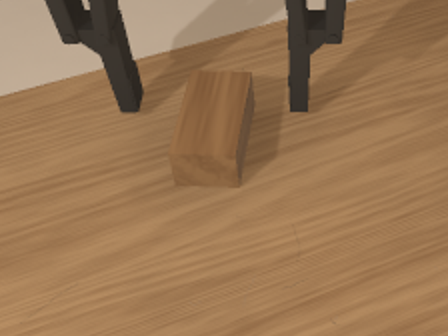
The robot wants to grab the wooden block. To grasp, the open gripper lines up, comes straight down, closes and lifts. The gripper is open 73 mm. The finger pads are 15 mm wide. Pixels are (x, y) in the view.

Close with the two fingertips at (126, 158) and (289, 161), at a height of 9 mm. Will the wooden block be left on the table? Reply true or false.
false
